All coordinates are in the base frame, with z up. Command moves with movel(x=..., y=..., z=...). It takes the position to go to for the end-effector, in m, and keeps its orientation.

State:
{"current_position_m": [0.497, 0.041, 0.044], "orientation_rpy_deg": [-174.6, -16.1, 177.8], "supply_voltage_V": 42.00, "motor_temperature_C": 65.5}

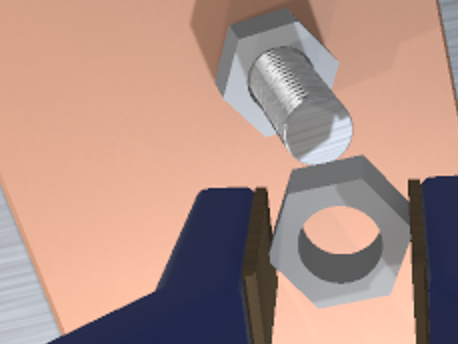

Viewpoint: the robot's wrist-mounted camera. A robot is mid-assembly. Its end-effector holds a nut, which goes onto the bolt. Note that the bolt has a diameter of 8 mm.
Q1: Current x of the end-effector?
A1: 0.497
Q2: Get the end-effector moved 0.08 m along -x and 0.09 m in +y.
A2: movel(x=0.417, y=0.131, z=0.044)
